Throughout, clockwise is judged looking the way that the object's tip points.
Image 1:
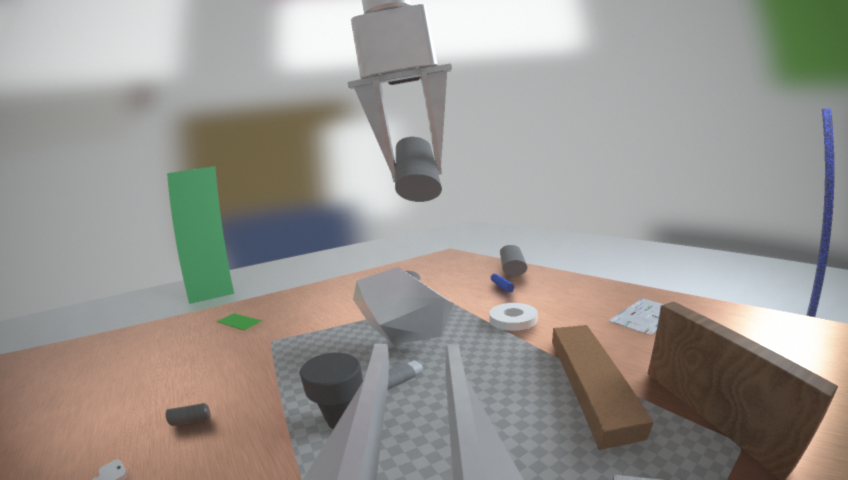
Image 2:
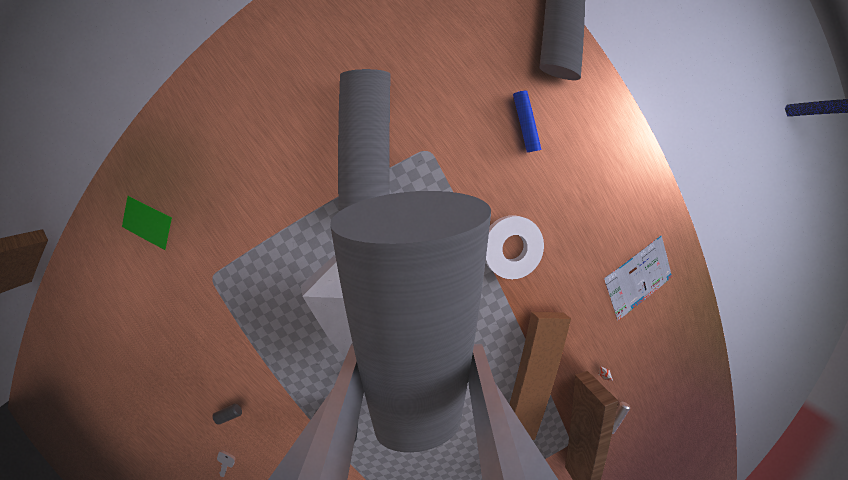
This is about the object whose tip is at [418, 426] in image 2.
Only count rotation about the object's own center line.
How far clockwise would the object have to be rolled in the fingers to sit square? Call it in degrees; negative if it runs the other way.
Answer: +15.3

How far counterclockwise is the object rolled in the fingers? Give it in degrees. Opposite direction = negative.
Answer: +15.3
